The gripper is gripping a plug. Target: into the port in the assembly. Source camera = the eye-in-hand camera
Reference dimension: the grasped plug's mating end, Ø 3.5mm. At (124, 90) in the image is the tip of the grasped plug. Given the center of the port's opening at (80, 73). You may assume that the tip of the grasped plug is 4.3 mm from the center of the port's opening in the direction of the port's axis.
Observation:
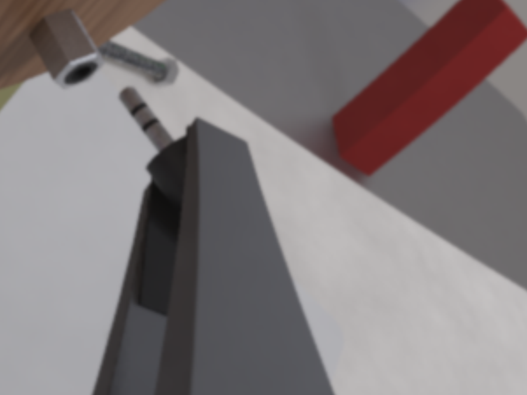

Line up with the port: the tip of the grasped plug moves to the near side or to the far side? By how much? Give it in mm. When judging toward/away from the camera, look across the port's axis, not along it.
Near side, 6.7 mm
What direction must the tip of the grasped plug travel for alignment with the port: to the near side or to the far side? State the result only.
Near side
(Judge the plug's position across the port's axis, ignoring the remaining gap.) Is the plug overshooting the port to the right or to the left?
right
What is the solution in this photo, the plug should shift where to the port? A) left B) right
A
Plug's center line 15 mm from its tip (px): (174, 156)
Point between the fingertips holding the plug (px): (194, 163)
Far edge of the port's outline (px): (83, 77)
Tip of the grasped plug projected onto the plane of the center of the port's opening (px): (113, 71)
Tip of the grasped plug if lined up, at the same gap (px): (92, 93)
